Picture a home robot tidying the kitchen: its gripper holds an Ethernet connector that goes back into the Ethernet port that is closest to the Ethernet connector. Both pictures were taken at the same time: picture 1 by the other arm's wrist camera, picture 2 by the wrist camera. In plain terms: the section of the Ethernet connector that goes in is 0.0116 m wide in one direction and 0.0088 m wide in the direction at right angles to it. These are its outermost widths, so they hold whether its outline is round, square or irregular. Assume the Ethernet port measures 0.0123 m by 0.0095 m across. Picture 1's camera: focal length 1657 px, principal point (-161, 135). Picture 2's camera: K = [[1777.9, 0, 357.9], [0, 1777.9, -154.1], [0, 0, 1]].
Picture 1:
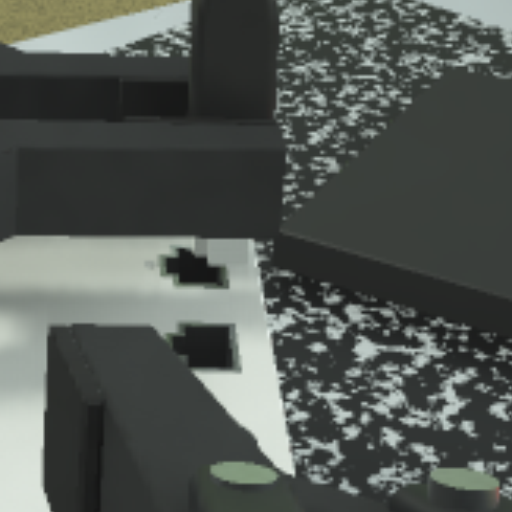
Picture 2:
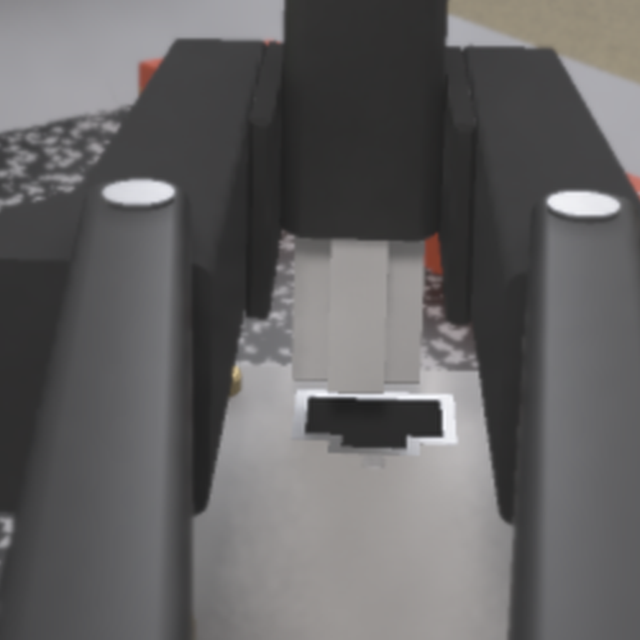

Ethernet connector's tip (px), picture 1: (225, 249)
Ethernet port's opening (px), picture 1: (199, 266)
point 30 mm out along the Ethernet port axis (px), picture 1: (208, 113)
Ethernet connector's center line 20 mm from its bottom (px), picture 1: (229, 148)
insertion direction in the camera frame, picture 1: [0.05, 0.90, 0.44]
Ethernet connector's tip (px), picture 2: (356, 367)
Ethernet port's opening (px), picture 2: (374, 417)
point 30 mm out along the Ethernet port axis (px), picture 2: (383, 95)
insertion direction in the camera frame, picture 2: [-0.02, 0.99, 0.15]
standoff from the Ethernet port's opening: 2.6 mm
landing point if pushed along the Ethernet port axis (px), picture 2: (355, 393)
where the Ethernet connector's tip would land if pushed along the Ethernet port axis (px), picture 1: (224, 262)
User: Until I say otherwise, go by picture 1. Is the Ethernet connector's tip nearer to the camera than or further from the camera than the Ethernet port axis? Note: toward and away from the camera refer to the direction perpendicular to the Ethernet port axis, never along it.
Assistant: further
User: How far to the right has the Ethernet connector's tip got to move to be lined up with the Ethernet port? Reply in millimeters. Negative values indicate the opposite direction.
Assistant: -4.3
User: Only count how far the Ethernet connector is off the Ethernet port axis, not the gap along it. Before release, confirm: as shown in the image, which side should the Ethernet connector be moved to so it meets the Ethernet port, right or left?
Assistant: Left
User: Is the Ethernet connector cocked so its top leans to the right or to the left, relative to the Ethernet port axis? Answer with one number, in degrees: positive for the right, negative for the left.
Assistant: -1.2
